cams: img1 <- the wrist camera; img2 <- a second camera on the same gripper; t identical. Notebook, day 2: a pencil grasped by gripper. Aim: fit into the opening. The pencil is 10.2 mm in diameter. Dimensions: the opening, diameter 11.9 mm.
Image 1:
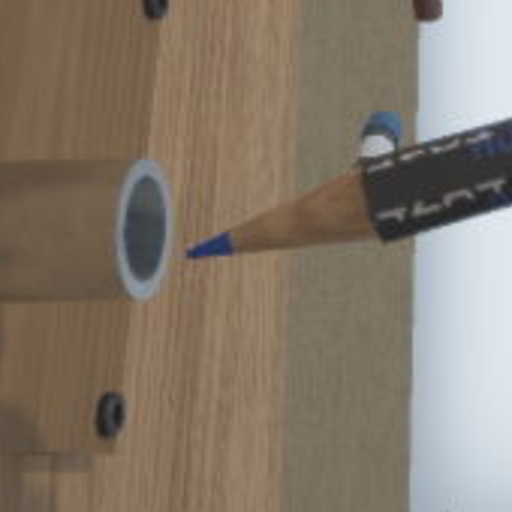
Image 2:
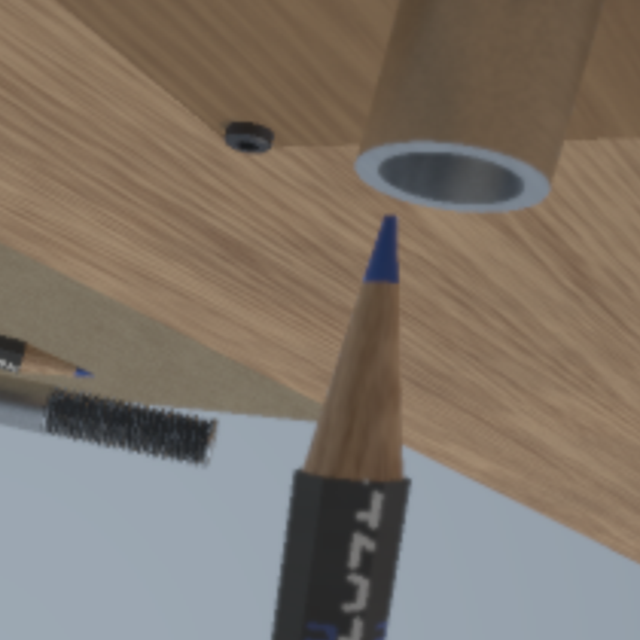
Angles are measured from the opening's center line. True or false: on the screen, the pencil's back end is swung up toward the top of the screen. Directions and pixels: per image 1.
True
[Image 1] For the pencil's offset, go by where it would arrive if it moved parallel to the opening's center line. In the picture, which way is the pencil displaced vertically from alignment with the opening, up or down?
Down
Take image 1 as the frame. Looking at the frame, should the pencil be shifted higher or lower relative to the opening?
Higher
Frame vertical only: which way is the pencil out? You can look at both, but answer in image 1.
Toward the bottom
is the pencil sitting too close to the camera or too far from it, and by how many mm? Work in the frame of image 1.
too far from the camera, 2.6 mm
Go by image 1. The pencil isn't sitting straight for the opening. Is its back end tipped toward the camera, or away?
Away
